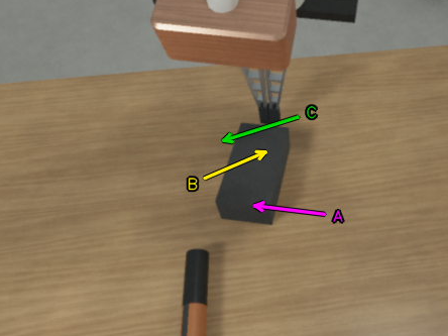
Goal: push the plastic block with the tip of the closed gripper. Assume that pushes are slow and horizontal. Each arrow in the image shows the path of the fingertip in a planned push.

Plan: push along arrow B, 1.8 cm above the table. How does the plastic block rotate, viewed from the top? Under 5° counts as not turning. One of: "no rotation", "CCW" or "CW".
CW
